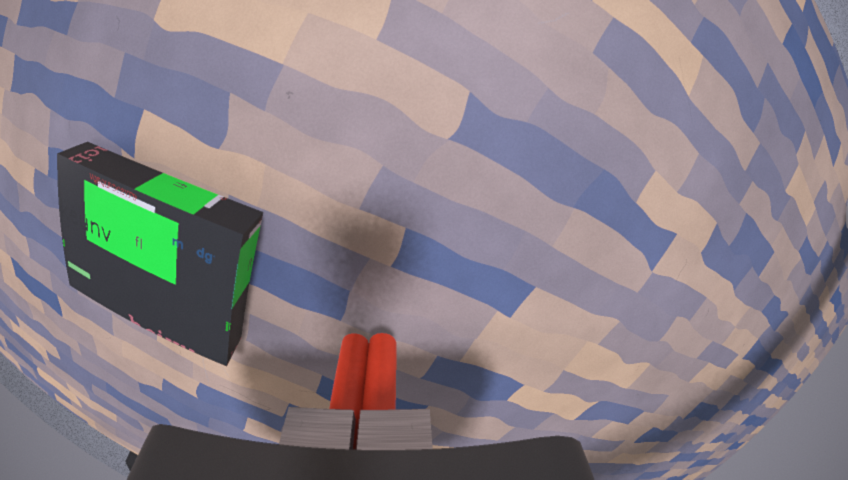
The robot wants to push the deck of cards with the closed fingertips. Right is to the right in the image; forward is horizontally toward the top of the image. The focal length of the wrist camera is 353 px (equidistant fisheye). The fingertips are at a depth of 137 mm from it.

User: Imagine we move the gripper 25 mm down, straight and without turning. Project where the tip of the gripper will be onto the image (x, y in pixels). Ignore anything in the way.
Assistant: (373, 306)

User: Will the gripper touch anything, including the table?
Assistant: Yes

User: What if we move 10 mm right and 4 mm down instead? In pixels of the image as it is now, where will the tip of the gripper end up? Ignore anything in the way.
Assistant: (394, 334)

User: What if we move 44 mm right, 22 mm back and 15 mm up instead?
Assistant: (477, 400)
